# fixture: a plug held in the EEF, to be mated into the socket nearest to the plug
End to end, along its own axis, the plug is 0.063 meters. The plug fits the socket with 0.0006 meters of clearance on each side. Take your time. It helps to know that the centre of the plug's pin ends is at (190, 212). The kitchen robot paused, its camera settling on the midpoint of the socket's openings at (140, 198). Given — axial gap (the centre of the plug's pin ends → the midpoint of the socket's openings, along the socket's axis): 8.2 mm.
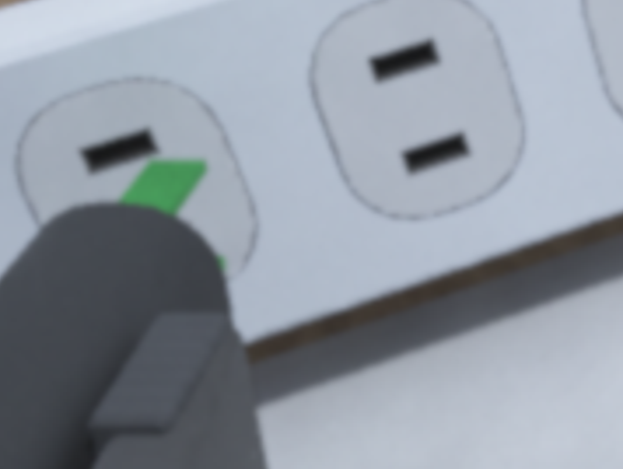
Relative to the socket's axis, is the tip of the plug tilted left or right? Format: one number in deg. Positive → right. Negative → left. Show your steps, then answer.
Tip at (190, 212)
30 mm back along its center line: (91, 354)
If it were straight, that would be at (197, 321)
The difference has a component of 107.5 px left
At about 10.82 px/mm, that's 107.5 / 10.82 = 9.9 mm
Its rear end leans asin(9.9 / 30) = 19° that way, so its tip points right
So: 19
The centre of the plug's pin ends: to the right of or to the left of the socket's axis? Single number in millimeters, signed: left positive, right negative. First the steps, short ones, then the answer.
Tip at (190, 212), socket at (140, 198)
Gap along the axis ≈ 8.2 mm
Pushed straight in, it lands at (188, 187)
Its miss has a component of 48.4 px right
Scale that way ≈ 8.98 px/mm
Offset = 48.4 / 8.98 = 5.4 mm
So: -5.4
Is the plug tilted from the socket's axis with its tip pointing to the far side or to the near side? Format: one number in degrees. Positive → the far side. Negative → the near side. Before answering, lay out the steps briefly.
Tip at (190, 212)
30 mm back along its center line: (91, 354)
If it were straight, that would be at (197, 321)
The difference has a component of 36.3 px to the far side
At about 9.07 px/mm, that's 36.3 / 9.07 = 4.0 mm
Its rear end leans asin(4.0 / 30) = 8° that way, so its tip points to the near side
So: -8
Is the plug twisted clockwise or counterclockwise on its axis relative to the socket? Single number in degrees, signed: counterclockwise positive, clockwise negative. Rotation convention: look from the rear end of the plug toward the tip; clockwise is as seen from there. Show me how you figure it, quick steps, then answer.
Across its tip, its midline runs from (163, 212) to (217, 212)
Matched to the socket, that would run from (164, 217) to (216, 207)
So it's rolled about 11° clockwise
So: -11
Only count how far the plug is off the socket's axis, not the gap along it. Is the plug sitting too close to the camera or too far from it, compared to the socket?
Too close
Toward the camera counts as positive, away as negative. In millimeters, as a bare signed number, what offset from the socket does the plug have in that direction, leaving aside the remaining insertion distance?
1.3
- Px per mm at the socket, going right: 9.1
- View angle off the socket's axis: 21 deg
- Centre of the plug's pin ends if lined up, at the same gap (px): (140, 224)
